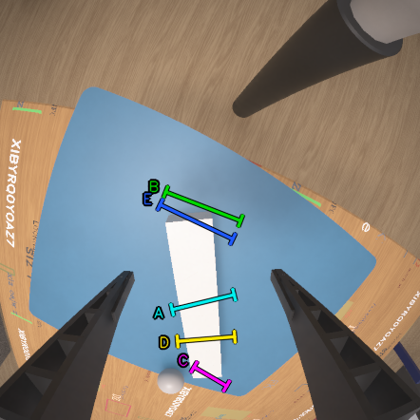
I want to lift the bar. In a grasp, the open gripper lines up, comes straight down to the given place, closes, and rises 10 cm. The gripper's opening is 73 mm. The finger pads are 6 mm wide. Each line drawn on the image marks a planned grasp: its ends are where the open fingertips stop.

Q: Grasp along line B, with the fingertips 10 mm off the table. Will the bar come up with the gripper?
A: No.
